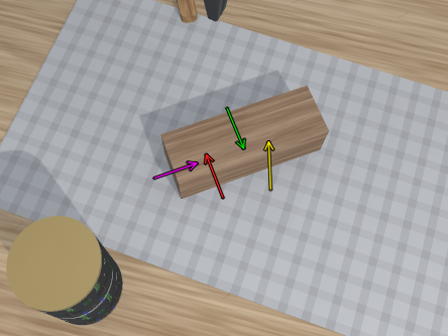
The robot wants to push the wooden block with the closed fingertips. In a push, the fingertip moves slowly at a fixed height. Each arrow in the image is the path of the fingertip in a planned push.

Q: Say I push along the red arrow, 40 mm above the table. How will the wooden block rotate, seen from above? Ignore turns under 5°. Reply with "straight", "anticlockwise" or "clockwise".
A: clockwise
